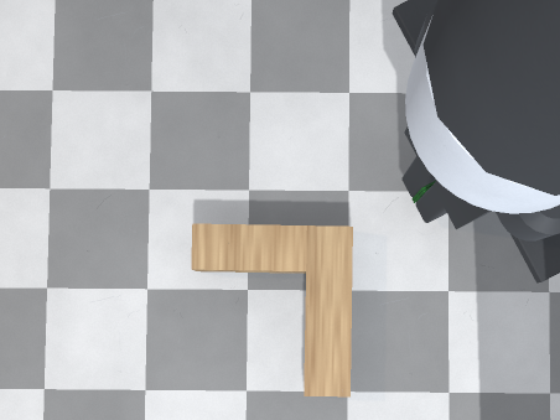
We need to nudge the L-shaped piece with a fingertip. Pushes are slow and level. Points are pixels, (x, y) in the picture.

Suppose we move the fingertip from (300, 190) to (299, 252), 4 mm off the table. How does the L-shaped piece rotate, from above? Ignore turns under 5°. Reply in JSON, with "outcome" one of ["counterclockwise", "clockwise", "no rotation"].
{"outcome": "no rotation"}
